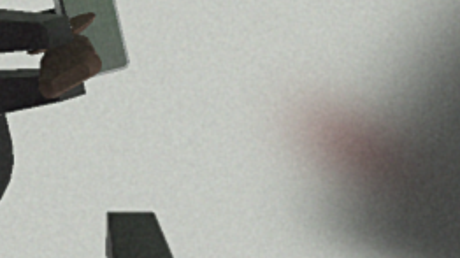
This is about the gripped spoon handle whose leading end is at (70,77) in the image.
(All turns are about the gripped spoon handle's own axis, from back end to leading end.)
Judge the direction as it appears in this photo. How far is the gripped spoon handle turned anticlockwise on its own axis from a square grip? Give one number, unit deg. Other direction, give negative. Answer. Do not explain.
16
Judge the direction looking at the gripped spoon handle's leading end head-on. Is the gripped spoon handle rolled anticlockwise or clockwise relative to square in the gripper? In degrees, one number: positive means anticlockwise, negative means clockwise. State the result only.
16
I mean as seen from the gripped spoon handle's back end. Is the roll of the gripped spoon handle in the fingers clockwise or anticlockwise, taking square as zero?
Clockwise
